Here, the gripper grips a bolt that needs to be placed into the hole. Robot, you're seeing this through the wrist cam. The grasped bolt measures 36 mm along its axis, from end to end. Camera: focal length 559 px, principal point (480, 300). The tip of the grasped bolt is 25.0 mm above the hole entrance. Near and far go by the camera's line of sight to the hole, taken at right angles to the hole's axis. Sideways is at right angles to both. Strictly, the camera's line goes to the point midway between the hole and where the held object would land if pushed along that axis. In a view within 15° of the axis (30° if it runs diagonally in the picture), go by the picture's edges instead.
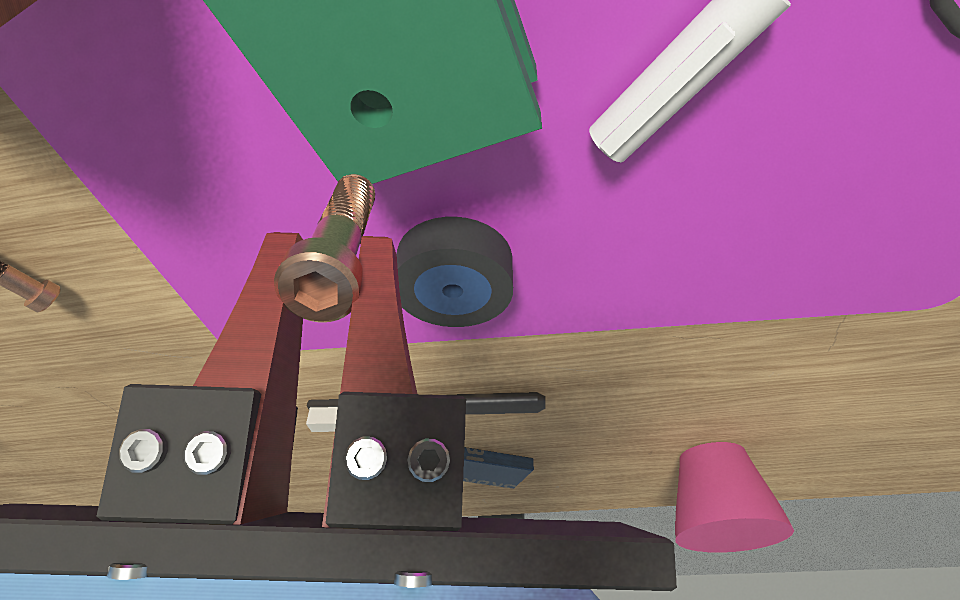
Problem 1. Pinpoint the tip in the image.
(356, 191)

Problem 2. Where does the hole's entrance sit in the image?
(371, 109)

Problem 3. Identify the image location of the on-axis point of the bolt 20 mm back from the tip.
(336, 239)

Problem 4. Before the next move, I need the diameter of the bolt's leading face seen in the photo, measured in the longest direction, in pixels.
40

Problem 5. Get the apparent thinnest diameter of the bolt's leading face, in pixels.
34

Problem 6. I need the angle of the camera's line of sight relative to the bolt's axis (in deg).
26

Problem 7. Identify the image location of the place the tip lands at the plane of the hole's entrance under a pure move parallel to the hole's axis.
(373, 120)

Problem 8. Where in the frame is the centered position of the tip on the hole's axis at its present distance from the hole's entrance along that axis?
(354, 180)

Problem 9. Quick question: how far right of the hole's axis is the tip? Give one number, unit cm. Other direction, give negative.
0.09

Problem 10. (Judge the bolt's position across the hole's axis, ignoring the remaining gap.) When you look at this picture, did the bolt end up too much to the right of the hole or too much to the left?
right

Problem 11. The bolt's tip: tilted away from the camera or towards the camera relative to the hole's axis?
Away

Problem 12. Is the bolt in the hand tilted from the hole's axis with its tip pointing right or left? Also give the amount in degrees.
4° right

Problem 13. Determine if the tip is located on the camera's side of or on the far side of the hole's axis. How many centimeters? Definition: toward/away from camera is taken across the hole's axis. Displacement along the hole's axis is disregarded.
0.27 cm to the far side
